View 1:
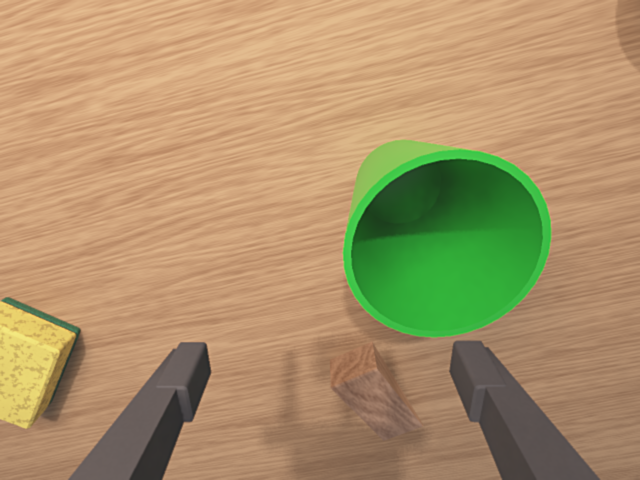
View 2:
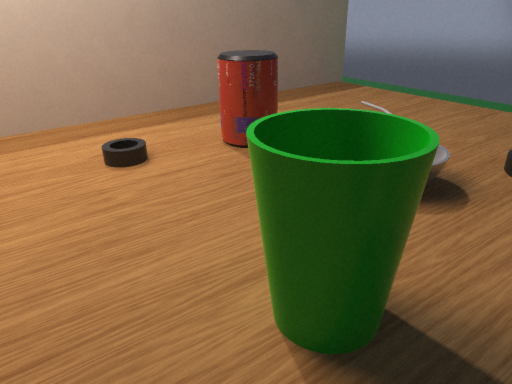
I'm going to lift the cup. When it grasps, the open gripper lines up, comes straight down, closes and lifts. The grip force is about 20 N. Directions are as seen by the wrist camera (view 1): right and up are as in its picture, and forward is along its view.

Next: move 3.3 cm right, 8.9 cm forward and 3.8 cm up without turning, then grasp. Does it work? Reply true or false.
true

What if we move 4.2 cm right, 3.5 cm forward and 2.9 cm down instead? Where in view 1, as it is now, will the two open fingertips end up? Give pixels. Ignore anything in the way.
(355, 408) and (535, 408)

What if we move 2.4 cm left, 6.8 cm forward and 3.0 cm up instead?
(199, 242) and (342, 240)
